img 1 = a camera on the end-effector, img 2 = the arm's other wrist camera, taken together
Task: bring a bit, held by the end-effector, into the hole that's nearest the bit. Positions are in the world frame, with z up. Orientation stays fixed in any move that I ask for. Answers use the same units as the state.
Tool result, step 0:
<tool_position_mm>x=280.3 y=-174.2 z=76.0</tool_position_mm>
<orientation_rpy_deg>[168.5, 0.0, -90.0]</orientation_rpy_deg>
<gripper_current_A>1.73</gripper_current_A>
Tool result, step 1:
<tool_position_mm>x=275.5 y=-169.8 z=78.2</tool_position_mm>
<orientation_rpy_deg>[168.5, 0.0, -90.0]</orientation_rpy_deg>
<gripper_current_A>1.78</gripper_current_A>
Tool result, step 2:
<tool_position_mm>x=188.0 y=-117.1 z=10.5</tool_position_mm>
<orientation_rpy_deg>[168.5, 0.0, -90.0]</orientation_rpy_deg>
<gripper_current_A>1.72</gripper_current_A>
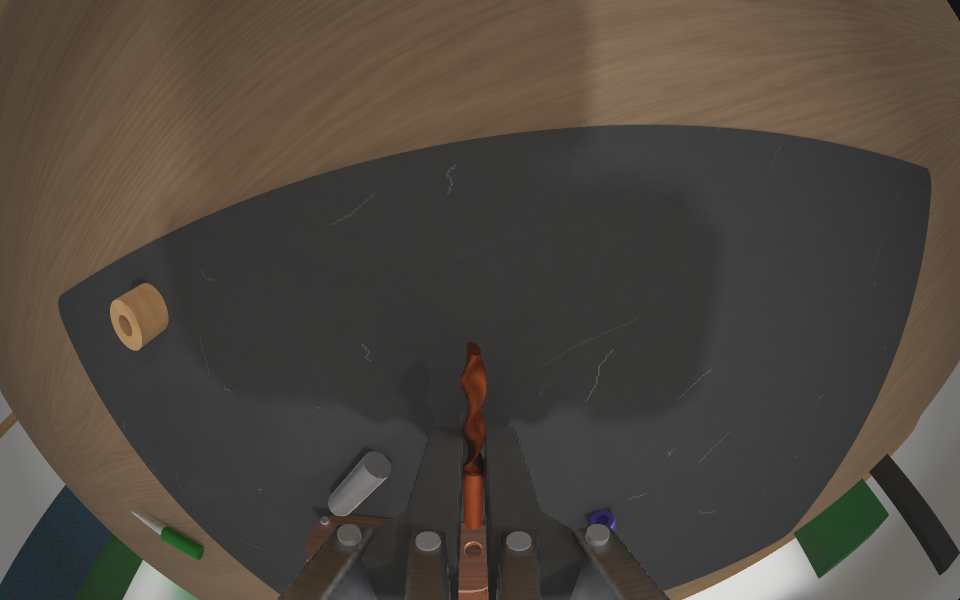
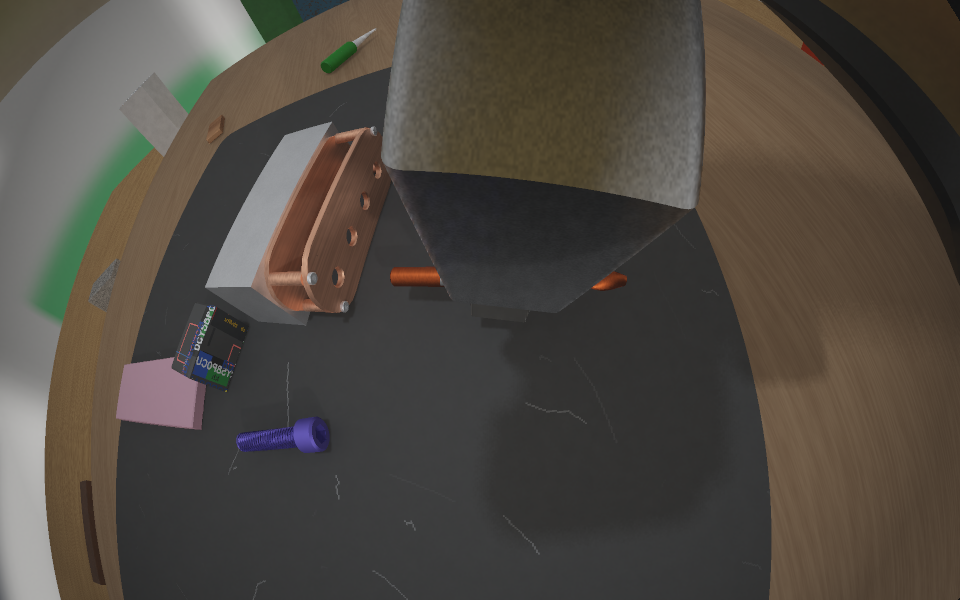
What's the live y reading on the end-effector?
-117.1

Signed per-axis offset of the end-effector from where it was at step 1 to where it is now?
x=-87.5 y=52.7 z=-67.7

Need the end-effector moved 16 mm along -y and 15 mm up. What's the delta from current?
x=0.0 y=-16.0 z=15.0
